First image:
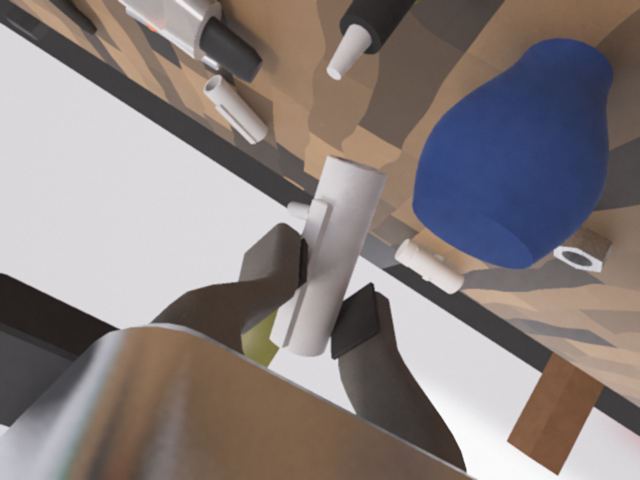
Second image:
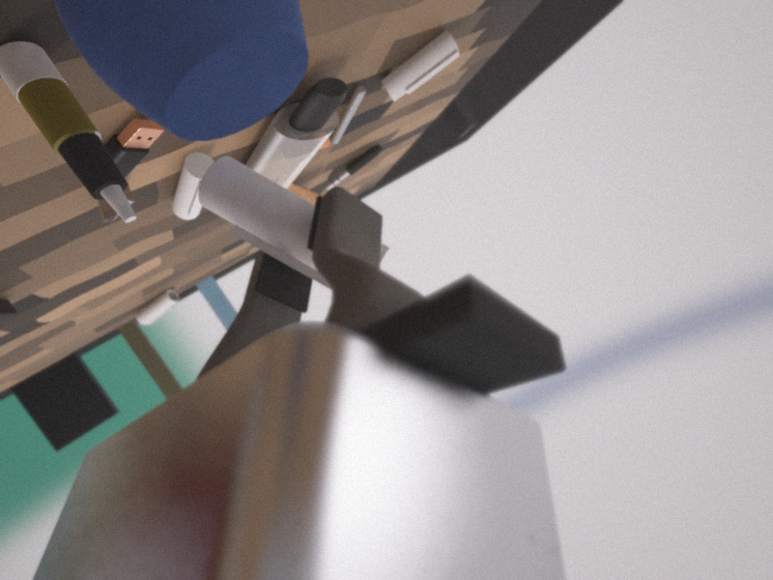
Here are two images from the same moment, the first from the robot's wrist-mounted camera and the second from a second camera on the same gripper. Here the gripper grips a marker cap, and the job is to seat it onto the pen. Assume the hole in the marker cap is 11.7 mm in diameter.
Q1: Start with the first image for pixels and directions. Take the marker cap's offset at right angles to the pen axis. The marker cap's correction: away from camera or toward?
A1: Toward the camera.
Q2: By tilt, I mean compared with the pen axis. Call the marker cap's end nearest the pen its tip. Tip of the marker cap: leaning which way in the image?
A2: Left
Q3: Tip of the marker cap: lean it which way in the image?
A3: Right
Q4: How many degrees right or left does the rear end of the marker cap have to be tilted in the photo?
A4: 17° left.
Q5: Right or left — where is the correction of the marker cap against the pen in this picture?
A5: Left
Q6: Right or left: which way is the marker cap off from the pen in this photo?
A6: It's off to the right.
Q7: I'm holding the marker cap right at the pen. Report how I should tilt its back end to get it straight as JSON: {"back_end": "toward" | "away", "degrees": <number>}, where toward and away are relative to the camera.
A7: {"back_end": "toward", "degrees": 22}
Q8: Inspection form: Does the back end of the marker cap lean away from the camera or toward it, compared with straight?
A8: The back end leans 22° away from the camera.
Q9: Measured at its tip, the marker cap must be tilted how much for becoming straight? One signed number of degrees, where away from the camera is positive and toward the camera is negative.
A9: +22°
